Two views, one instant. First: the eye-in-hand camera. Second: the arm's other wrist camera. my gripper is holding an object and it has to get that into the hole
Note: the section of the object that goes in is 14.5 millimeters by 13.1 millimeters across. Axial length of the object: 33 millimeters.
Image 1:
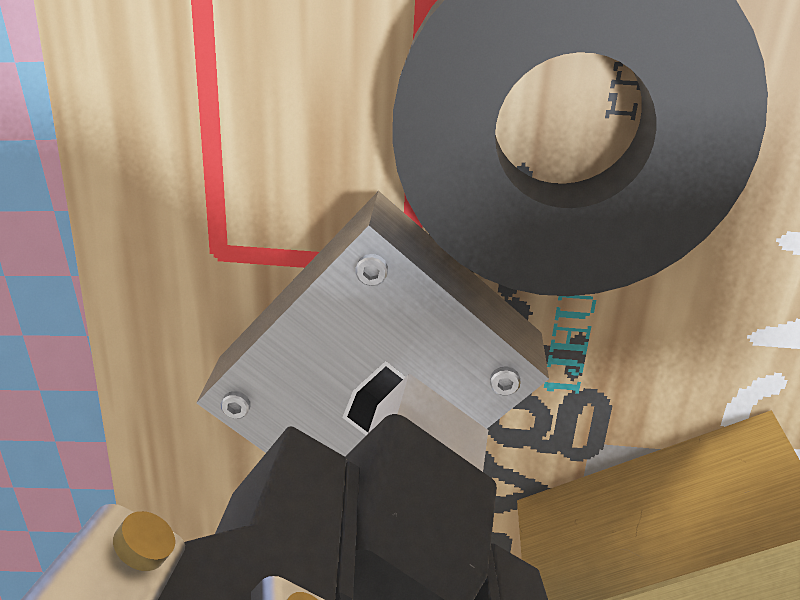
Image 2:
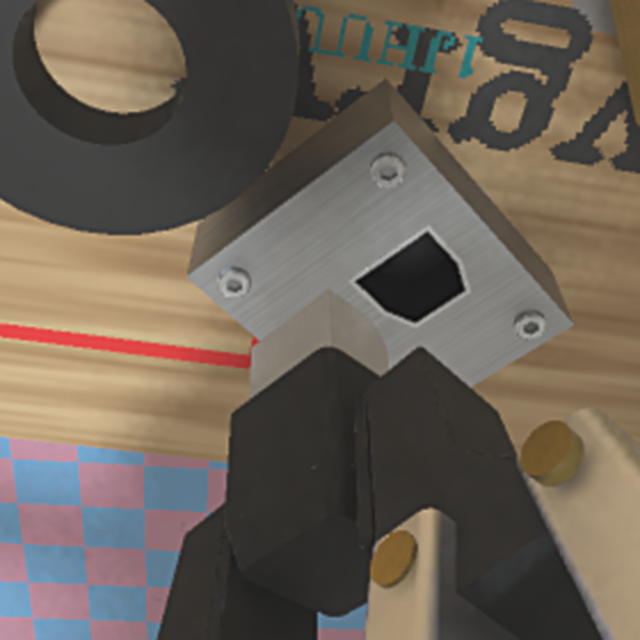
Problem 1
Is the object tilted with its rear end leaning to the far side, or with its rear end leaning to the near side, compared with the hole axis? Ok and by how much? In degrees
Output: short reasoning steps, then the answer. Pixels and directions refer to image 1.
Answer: If it were straight, the object would be seen about 37° from end-on
It's seen about 40° from end-on
Its rear end leans 40 - 37 = 3° to the far side, so its leading end points to the near side
Final answer: 3 deg to the far side
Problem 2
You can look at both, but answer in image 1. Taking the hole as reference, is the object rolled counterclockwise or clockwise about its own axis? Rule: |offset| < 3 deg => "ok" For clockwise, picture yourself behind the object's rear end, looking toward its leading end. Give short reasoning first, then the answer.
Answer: Across its leading end, its midline runs from x=382, y=398 to x=460, y=453
Matched to the hole, that would run from x=385, y=396 to x=457, y=456
So it's rolled about 5° counterclockwise
Final answer: Counterclockwise
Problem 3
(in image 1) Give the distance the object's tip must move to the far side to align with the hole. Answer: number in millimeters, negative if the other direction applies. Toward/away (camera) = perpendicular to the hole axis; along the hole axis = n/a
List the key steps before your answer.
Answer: Image 1: leading end at x=422, y=426, hole at x=391, y=411
Image 2: leading end at x=325, y=341, hole at x=415, y=282
Let g be the gap along the axis, d the offset away from image 1's camera, and s the offset to the right in image 1
s ≈ 5.2 mm
In image 1 it looks 1.5 mm out along the axis: 0.59 g + 0.8 d - 0.02 s = 1.5
In image 2 it looks -13.2 mm across the axis (right is positive): 0.92 d + 0.4 s = -13.2
Solving: g = 25.2 mm, d = -16.6 mm
Final answer: 16.6
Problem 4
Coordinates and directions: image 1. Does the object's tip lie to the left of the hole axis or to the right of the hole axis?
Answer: Right
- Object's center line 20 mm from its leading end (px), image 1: x=397, y=526
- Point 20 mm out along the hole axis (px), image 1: x=381, y=484
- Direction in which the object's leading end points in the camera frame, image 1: [0.18, -0.50, 0.84]
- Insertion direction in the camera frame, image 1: [0.08, -0.48, 0.87]
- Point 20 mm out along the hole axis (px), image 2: x=429, y=363
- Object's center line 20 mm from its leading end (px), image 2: x=331, y=466
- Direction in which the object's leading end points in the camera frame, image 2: [-0.05, -0.62, 0.78]
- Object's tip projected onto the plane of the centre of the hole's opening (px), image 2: x=323, y=238
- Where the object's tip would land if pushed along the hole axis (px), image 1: x=429, y=337
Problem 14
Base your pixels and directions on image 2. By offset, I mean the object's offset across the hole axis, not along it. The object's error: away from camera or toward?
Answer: Toward the camera.
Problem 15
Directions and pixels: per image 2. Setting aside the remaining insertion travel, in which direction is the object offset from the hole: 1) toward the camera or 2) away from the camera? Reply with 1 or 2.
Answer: 1
